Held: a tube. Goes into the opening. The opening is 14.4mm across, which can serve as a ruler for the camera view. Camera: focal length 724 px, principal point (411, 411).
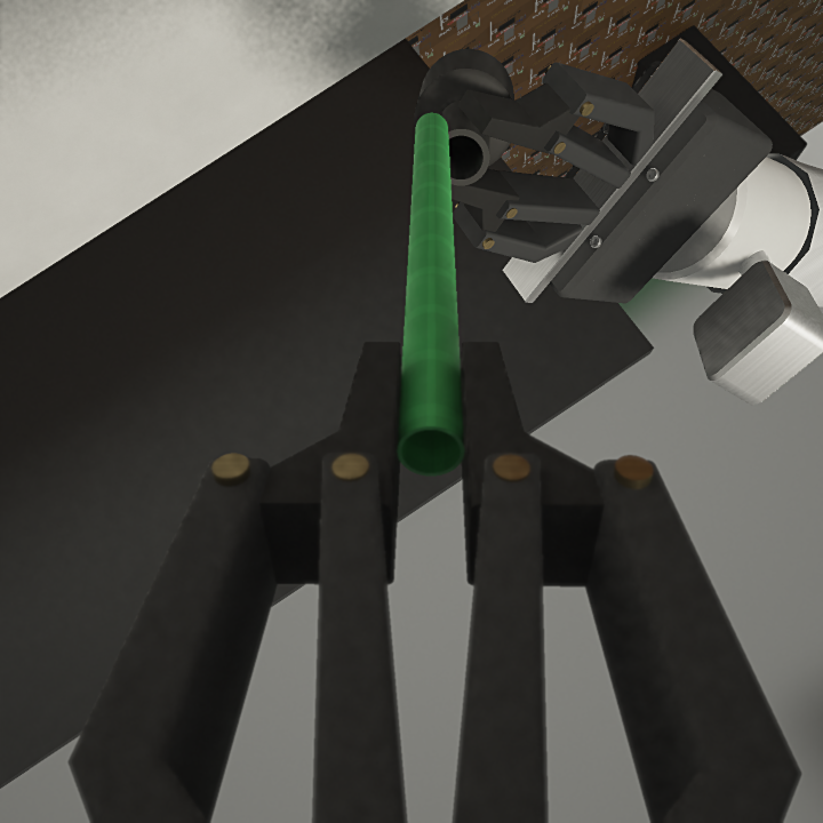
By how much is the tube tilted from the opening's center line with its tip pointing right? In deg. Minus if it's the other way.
-4
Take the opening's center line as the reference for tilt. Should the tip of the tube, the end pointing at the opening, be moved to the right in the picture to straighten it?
Yes
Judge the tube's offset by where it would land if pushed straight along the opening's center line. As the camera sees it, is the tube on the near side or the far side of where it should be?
the near side
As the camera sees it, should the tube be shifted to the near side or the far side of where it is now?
the far side
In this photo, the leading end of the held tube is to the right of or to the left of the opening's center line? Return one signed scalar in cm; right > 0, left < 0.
-1.04
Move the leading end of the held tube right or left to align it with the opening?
right
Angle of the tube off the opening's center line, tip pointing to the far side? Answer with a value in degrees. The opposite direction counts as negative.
1
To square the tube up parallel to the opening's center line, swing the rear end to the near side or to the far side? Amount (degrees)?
far side, 1°
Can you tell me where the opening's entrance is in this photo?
(461, 158)
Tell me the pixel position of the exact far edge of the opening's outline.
(457, 179)
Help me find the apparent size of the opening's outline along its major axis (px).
45 px
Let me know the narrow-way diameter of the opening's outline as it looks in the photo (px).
44 px
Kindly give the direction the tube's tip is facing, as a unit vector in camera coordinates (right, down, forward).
[0.02, -0.63, 0.78]
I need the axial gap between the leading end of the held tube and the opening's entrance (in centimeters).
0.80 cm
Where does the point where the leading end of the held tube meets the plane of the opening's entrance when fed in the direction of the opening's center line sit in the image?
(433, 121)
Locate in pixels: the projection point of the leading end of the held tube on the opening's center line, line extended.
(460, 167)
